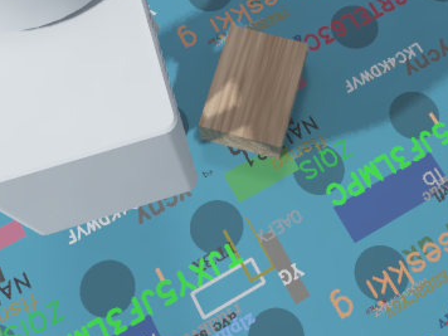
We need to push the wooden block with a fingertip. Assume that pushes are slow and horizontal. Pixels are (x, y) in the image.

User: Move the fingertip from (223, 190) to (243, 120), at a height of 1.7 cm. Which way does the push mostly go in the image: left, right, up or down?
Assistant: up

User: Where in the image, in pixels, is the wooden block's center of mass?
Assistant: (254, 91)

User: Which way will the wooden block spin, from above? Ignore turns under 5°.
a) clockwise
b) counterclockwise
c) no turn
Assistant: c
